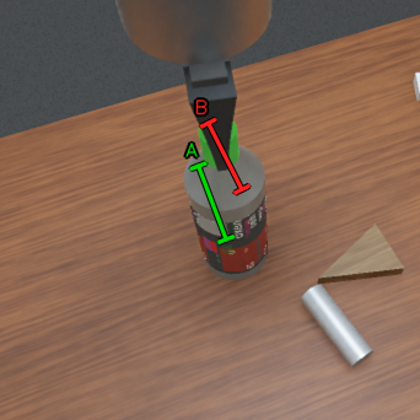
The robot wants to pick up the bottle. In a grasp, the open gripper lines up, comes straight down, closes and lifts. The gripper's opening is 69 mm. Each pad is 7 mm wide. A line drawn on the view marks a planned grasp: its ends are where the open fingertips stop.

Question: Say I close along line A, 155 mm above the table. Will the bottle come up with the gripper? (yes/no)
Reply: no
